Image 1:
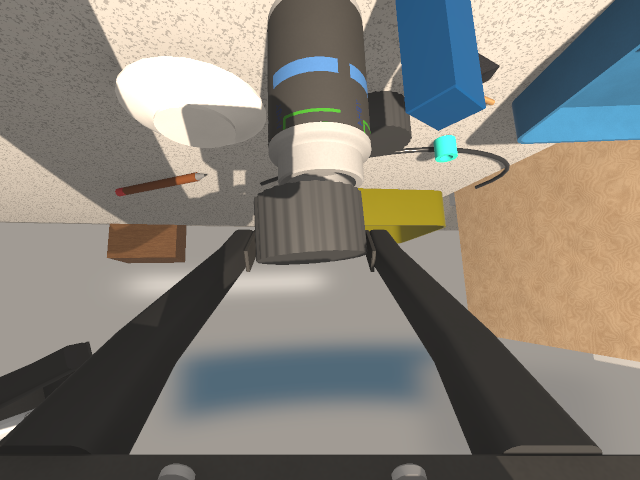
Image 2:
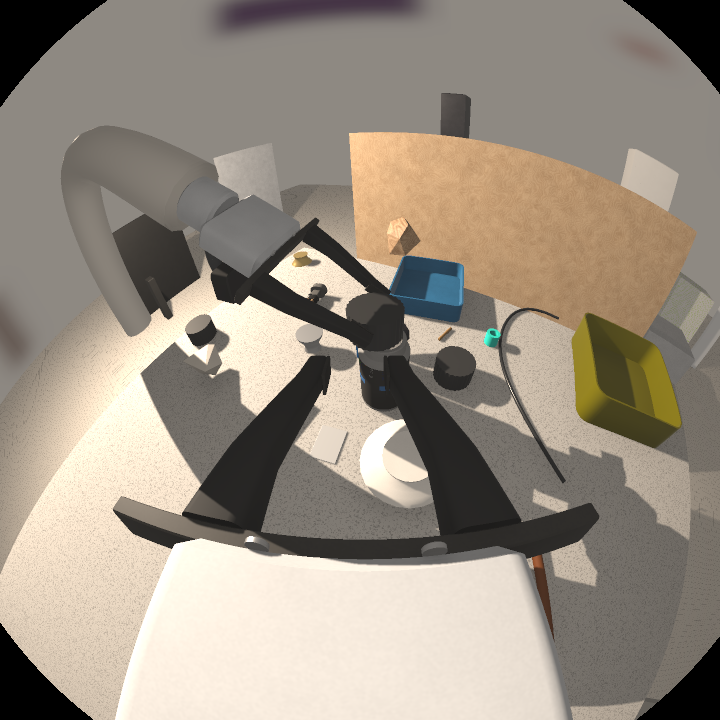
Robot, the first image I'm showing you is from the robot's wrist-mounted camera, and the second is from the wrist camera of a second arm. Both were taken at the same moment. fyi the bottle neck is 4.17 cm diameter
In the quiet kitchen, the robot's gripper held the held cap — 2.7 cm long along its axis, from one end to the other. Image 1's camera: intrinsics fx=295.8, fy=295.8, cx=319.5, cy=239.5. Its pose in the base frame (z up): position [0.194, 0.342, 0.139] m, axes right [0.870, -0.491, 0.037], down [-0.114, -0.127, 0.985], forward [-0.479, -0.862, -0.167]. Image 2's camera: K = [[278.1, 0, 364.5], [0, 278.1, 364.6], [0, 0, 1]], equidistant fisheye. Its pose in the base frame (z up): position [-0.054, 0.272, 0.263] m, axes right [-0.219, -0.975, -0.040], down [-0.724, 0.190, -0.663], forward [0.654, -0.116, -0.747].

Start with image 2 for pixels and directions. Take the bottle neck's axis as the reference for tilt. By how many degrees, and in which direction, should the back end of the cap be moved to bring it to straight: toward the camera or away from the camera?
2°, toward the camera
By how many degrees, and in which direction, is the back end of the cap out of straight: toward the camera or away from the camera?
2°, away from the camera
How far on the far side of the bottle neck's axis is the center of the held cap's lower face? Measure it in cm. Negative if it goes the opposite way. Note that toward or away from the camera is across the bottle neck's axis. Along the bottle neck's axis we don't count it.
-0.45
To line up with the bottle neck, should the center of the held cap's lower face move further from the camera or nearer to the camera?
further
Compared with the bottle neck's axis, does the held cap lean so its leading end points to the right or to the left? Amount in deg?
left, 1 deg
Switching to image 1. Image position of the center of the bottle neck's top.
(321, 185)
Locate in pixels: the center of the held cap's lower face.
(308, 200)
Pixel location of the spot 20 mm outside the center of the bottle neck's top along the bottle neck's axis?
(322, 225)
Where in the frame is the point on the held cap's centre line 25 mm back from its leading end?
(312, 253)
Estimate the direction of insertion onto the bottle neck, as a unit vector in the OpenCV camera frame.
[-0.04, -0.99, 0.17]
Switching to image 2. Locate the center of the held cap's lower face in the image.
(375, 332)
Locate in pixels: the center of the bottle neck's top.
(384, 337)
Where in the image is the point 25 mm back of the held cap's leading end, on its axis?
(375, 309)
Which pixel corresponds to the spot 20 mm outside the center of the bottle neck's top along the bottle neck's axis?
(384, 320)
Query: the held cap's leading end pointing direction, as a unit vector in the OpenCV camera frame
[0.03, 0.69, 0.72]
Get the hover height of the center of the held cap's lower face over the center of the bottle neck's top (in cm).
0.94 cm
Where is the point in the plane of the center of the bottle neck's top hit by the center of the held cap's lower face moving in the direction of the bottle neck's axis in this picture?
(375, 340)
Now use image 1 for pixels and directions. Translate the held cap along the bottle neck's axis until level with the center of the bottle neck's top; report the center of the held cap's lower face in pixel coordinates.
(307, 180)
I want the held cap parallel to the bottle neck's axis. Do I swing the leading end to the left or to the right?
right
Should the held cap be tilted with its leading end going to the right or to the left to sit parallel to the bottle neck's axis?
right
